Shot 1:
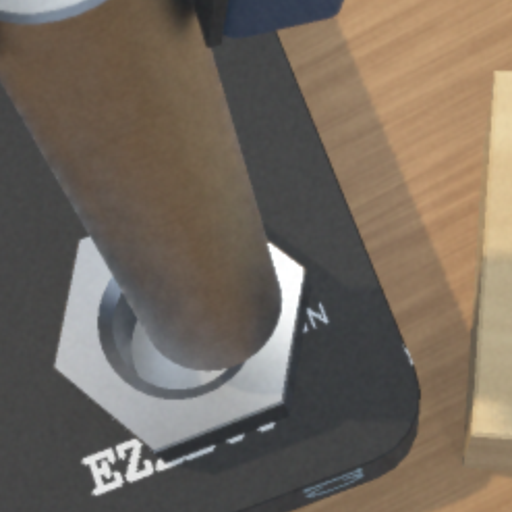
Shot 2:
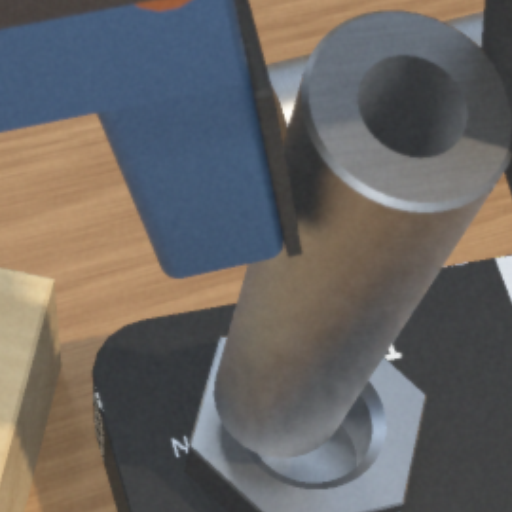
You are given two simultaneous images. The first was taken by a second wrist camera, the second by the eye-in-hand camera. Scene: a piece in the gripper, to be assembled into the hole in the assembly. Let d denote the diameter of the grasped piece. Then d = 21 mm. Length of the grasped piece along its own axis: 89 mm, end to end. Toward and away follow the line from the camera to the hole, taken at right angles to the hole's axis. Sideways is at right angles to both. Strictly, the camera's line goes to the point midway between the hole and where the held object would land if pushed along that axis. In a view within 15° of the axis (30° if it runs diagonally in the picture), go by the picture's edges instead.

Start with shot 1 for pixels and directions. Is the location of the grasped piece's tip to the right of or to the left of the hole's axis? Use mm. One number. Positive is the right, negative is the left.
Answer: 5
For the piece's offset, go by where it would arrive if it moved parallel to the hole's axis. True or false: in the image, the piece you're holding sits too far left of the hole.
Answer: False
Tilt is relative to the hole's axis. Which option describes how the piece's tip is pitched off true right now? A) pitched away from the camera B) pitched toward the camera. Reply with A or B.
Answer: B
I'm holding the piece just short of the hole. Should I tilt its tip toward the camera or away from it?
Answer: Away from the camera.
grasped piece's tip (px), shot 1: (211, 303)
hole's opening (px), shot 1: (178, 318)
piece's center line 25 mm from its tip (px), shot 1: (180, 230)
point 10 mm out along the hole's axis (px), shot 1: (167, 301)
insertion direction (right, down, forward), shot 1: [0.16, 0.21, 0.97]
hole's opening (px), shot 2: (312, 419)
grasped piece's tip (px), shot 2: (280, 394)
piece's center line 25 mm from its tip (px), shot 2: (305, 340)
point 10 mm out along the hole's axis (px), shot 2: (321, 393)
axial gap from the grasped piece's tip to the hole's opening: 8 mm
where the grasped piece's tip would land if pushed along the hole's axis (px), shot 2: (274, 415)
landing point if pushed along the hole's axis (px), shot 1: (218, 317)
